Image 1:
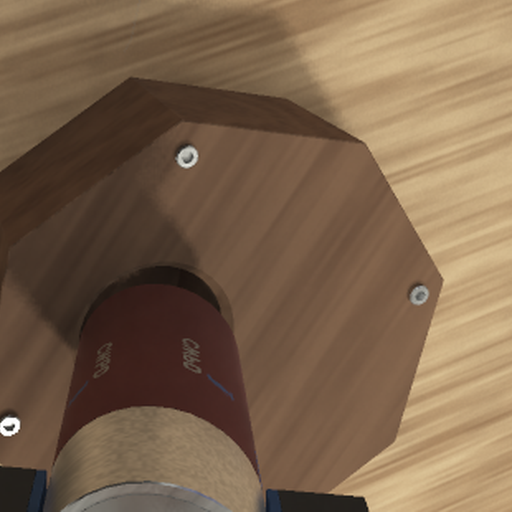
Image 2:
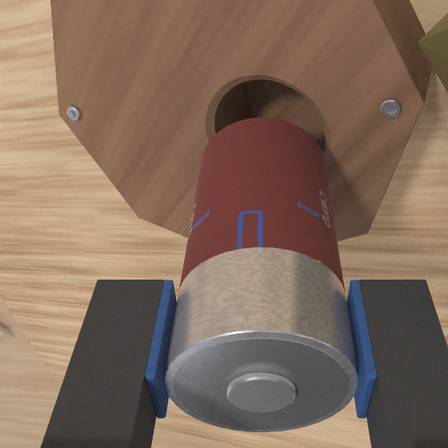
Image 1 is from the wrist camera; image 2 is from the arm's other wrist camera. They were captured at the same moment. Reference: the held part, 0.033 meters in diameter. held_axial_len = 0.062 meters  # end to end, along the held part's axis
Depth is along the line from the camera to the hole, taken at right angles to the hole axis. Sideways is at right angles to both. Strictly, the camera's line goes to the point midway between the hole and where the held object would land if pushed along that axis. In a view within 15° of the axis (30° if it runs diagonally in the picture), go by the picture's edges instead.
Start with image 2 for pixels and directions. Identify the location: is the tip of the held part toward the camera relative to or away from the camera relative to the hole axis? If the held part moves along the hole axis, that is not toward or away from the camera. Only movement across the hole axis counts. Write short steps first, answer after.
Image 2: tip at [262, 169], hole at [265, 138]
Image 1: tip at [157, 358], hole at [154, 339]
Let g be the gap along the axis, d the offset away from image 2's camera, and s the offset to the right in image 2
s ≈ 4.3 mm
In image 2 it looks 7.1 mm out along the axis: 0.57 g + 0.82 d - 0.02 s = 7.1
In image 1 it looks 3.4 mm out along the axis: 0.61 g - 0.43 d - 0.67 s = 3.4
Solving: g = 11.1 mm, d = 1.1 mm
=> Away
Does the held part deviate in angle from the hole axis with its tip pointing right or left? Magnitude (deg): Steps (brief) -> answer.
Tip at [262, 169]
50 mm back along its center line: [261, 332]
If it were straight, that would be at [170, 305]
The difference has a component of 89.6 px right
At about 5.33 px/mm, that's 89.6 / 5.33 = 16.8 mm
Its tail end leans asin(16.8 / 50) = 20° that way, so its tip points left
=> Left, 20 degrees
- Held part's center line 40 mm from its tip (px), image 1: [154, 489]
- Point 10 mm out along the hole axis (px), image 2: [253, 155]
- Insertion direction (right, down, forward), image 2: [0.34, -0.52, 0.79]
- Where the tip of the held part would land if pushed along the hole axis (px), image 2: [276, 149]
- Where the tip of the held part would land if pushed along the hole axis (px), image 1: [141, 329]
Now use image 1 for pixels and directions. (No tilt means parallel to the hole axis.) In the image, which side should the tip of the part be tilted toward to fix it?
Left
